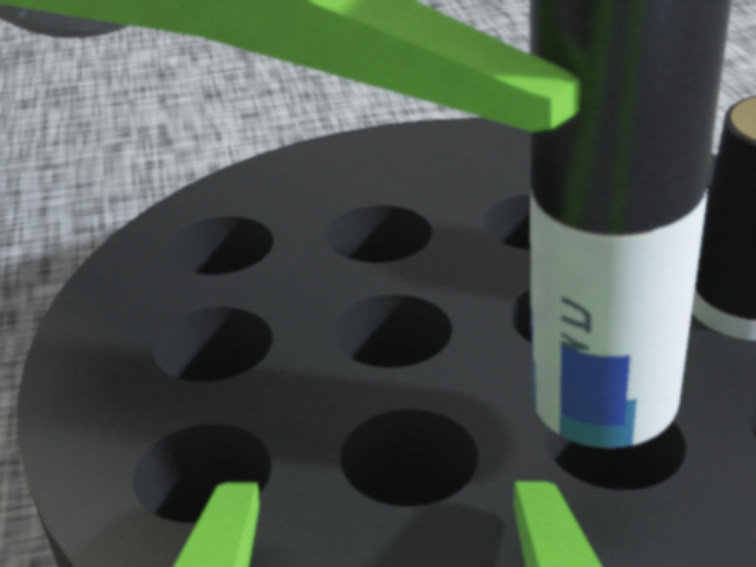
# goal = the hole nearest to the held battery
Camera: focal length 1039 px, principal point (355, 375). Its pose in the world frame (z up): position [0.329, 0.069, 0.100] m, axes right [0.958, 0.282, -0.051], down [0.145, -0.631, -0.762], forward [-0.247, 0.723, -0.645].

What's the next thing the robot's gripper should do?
Swing the held battery's tail end 3 degrees right and 5 degrees farther from the camera, pivoting on its leading end. Move the held battery 2.5 mm right and 5.3 mm farther from the camera. Then push it straight in.
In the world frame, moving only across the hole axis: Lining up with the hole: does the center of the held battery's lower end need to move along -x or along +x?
+x
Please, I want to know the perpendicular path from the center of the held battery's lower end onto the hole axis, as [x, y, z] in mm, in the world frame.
[2.4, 5.3, 0.0]
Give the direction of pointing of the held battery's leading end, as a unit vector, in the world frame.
[0.05, 0.09, -0.99]
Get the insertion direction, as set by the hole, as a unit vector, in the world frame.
[0.00, 0.00, -1.00]
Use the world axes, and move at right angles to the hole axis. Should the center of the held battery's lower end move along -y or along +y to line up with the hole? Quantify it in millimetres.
+y, 5.3 mm
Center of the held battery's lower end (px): (604, 395)
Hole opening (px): (614, 440)
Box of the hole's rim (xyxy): [544, 394, 685, 490]
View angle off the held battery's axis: 44 degrees
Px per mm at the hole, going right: 6.5
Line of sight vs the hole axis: 47 degrees
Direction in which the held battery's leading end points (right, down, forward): [0.12, 0.71, 0.70]
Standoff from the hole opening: 13.5 mm
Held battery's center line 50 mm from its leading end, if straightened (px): (648, 73)
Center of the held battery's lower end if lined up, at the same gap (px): (624, 375)
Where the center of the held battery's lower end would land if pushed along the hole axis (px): (595, 460)
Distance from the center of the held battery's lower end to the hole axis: 5.8 mm
